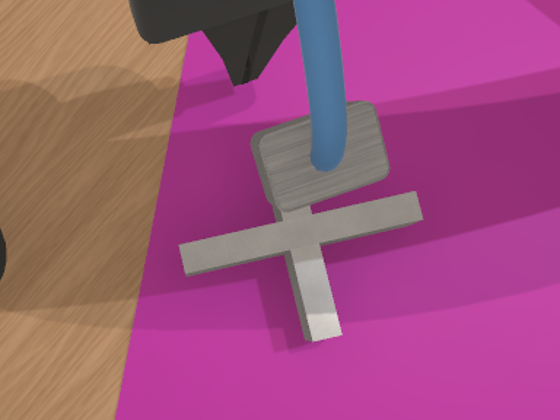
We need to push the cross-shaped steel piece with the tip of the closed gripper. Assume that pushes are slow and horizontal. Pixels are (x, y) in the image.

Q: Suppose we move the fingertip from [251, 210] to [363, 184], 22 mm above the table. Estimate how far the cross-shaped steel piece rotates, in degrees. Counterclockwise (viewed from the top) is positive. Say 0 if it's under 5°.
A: -41
